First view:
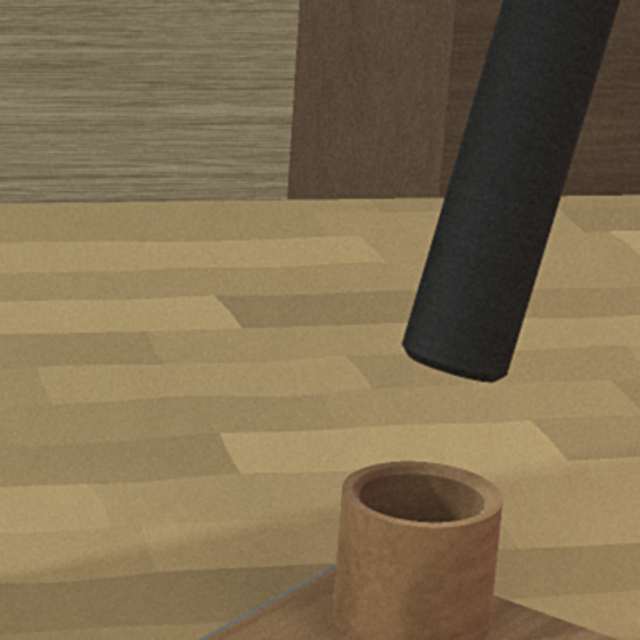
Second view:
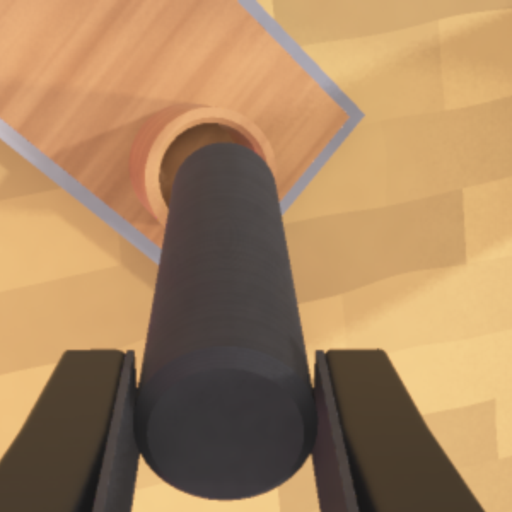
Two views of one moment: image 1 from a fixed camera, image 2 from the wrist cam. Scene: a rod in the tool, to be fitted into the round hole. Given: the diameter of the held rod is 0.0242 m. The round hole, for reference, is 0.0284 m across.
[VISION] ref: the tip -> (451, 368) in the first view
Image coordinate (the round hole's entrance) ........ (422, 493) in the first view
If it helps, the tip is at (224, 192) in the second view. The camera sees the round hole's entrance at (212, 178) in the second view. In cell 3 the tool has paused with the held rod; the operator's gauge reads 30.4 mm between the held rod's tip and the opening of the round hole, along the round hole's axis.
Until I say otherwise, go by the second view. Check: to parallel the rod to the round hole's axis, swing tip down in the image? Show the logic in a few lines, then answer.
Tip at (224, 192)
50 mm back along its center line: (225, 279)
If it were straight, that would be at (290, 229)
The difference has a component of 48.6 px down in the image
At about 5.55 px/mm, that's 48.6 / 5.55 = 8.8 mm
Its tail end leans asin(8.8 / 50) = 10° that way, so its tip points up in the image
=> Yes
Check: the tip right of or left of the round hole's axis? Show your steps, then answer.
Tip at (224, 192), round hole at (212, 178)
Gap along the axis ≈ 30.4 mm
Pushed straight in, it lands at (197, 177)
Its miss has a component of 14.8 px left
Scale that way ≈ 3.68 px/mm
Offset = 14.8 / 3.68 = 4.0 mm
=> Left
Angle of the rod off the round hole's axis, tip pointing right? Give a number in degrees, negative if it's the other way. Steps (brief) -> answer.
Tip at (224, 192)
50 mm back along its center line: (225, 279)
If it were straight, that would be at (290, 229)
The difference has a component of 62.4 px left
At about 5.38 px/mm, that's 62.4 / 5.38 = 11.6 mm
Its tail end leans asin(11.6 / 50) = 13° that way, so its tip points right
=> 13
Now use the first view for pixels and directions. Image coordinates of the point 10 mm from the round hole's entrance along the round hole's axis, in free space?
(426, 452)
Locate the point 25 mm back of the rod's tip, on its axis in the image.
(484, 259)
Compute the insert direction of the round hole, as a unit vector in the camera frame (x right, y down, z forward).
[-0.09, 0.92, 0.38]
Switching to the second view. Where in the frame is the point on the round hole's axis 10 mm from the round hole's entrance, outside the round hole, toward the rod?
(221, 183)
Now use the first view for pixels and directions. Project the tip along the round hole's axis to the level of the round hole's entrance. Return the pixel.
(440, 494)
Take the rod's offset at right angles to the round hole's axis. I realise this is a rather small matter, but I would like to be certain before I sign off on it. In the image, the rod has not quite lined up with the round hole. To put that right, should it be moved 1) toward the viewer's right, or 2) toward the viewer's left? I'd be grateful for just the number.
2
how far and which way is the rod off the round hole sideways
4.0 mm right
